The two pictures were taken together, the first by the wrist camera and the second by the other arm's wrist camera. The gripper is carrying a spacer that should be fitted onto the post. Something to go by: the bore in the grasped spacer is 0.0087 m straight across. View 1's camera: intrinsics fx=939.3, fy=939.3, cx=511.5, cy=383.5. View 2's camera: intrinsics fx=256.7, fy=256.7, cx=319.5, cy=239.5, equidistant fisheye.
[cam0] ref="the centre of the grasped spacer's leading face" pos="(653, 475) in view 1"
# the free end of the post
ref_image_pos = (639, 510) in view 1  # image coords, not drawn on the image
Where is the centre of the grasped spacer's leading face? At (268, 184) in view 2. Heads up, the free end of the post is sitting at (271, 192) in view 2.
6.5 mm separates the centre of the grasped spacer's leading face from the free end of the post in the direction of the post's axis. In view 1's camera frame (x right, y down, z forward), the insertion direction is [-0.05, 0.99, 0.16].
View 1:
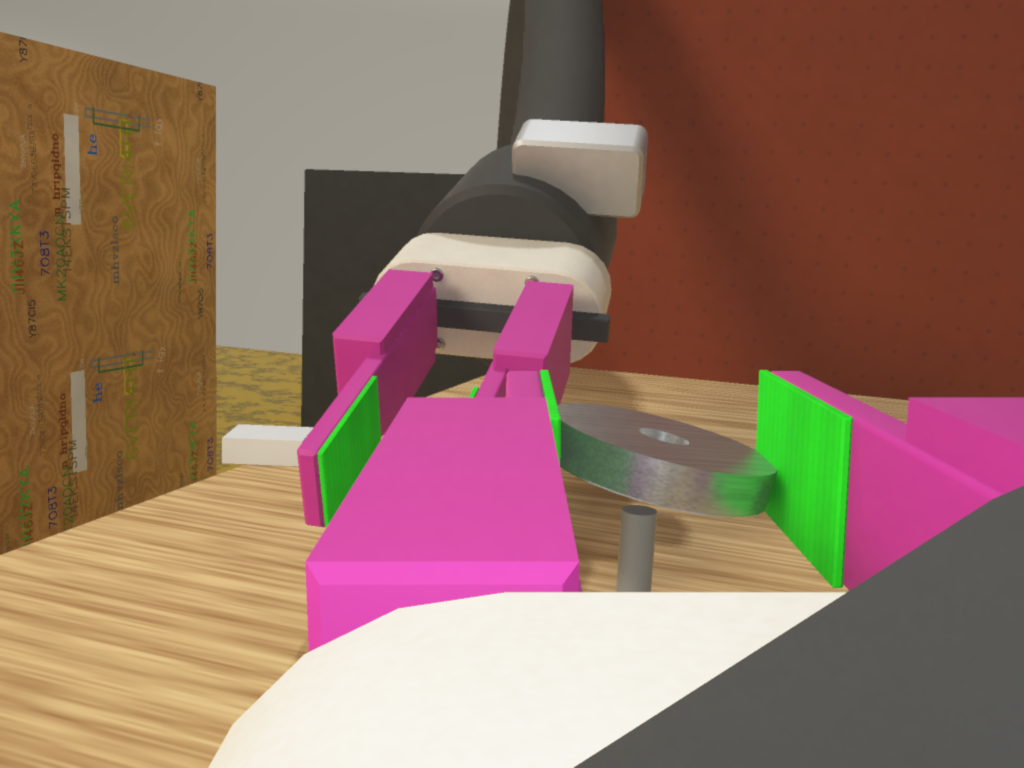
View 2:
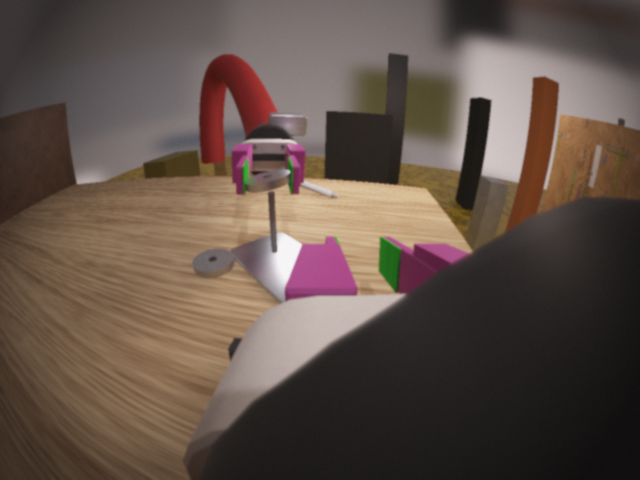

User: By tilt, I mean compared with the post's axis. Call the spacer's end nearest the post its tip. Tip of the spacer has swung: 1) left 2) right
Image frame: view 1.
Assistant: 1

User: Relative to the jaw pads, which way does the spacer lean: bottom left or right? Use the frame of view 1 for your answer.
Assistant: left

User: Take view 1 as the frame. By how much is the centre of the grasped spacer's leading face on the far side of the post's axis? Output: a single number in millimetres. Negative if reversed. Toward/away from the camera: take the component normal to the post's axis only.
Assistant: -0.8

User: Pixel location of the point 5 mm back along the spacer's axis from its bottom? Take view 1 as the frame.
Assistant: (660, 447)

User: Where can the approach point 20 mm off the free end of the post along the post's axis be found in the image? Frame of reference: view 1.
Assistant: (648, 395)

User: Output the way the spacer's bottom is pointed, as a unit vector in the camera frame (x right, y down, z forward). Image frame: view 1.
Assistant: [-0.23, 0.96, 0.17]

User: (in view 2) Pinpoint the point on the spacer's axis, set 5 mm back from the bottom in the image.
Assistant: (267, 178)

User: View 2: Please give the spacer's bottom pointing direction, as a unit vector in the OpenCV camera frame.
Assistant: [0.15, 0.86, 0.49]

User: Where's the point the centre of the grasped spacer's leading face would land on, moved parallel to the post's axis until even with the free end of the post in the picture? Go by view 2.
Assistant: (269, 192)

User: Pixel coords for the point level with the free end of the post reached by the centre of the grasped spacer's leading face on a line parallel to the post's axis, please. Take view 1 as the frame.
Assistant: (650, 512)
